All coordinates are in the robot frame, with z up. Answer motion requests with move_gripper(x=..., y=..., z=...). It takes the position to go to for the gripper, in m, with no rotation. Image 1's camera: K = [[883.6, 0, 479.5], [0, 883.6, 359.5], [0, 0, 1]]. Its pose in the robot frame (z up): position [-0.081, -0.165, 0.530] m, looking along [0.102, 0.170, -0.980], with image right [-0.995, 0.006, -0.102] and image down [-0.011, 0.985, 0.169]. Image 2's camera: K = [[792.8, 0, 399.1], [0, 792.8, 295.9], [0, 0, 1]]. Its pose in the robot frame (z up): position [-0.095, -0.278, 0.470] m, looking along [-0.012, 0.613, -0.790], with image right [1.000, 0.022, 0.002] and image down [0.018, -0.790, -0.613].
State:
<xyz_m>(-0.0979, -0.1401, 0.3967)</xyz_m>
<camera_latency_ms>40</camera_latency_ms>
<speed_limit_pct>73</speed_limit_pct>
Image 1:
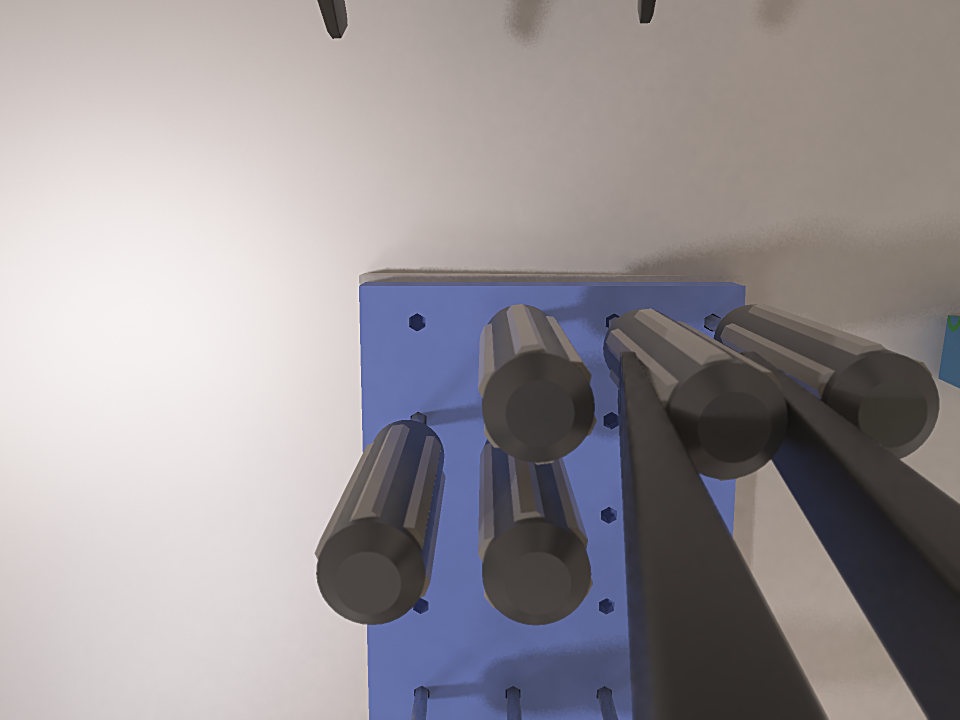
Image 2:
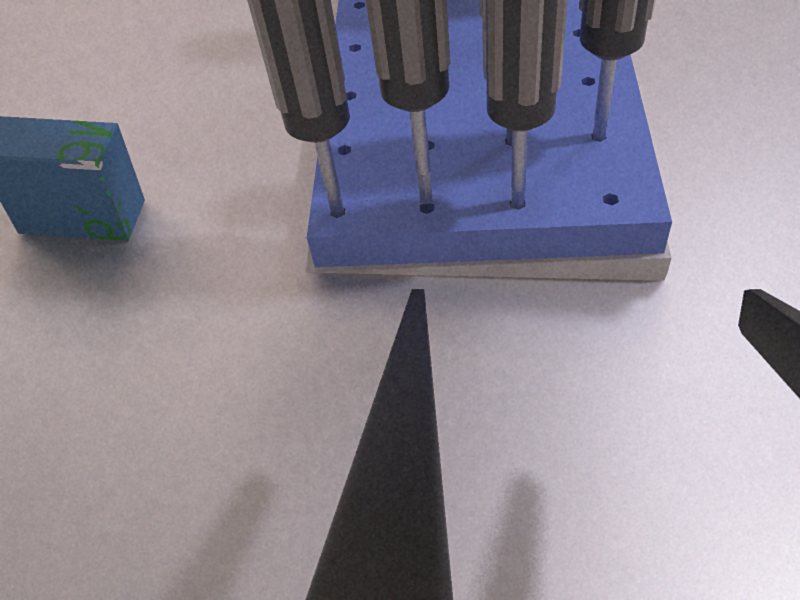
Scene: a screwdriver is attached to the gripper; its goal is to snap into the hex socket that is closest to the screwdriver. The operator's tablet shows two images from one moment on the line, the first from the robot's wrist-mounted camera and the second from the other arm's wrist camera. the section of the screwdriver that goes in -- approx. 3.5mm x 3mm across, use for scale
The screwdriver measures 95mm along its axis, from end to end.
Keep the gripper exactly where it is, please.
move_gripper(x=-0.0979, y=-0.1401, z=0.3967)
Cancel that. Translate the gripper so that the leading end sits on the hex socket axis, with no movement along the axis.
move_gripper(x=-0.0980, y=-0.1402, z=0.3967)
